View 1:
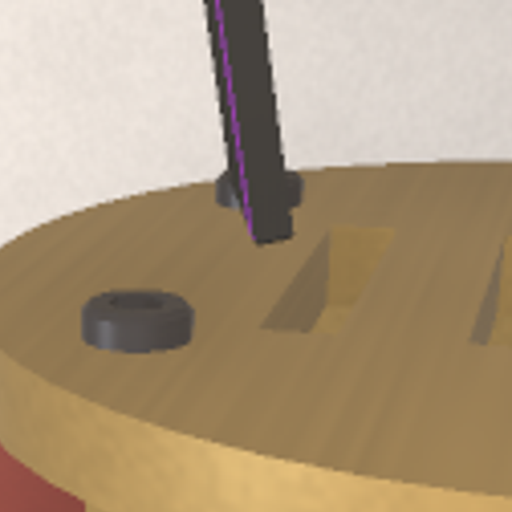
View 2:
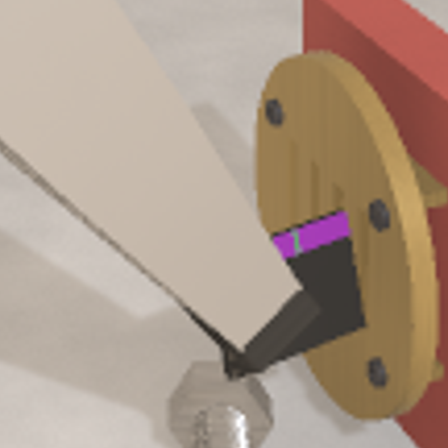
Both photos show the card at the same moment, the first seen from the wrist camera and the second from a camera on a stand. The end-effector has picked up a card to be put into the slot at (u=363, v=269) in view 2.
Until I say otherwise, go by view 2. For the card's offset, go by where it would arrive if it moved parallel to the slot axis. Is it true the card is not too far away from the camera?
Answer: Yes
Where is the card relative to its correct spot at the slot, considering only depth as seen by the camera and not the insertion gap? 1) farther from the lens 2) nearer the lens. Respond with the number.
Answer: 2
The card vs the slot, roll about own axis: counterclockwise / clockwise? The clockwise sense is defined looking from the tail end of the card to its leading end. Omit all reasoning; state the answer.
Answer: counterclockwise
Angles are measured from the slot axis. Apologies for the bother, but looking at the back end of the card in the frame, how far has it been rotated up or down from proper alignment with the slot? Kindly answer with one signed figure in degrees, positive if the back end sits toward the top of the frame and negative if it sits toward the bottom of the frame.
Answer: -7°
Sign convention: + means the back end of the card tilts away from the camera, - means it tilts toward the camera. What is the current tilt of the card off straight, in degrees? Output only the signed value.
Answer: -9
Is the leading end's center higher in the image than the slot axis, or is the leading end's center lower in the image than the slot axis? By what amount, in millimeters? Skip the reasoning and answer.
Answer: 1 mm higher
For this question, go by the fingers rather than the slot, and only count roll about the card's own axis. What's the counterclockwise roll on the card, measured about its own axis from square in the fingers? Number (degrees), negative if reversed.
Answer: 0
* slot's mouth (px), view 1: x=334, y=274
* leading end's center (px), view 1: x=259, y=210
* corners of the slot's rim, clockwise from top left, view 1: x=331, y=225, x=397, y=228, x=337, y=334, x=257, y=329
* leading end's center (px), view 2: x=353, y=268
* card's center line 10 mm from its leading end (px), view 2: x=312, y=284
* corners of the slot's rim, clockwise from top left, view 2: x=358, y=205, x=368, y=215, x=367, y=331, x=357, y=320
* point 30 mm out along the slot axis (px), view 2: x=222, y=300
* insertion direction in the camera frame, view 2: [0.94, -0.16, 0.29]
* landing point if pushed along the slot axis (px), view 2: x=372, y=263
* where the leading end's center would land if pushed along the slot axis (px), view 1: x=256, y=283
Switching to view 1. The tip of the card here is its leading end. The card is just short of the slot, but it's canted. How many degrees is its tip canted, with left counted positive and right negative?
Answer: -11°
